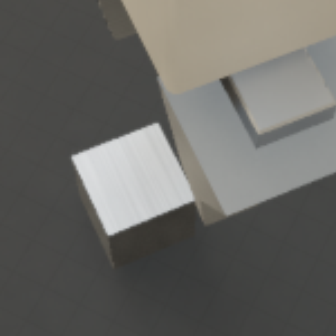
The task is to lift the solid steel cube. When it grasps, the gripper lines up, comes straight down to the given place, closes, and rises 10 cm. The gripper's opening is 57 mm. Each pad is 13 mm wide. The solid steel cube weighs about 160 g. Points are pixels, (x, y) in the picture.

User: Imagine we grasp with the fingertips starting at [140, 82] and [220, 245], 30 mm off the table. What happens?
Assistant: The fingers miss it, and close on air.
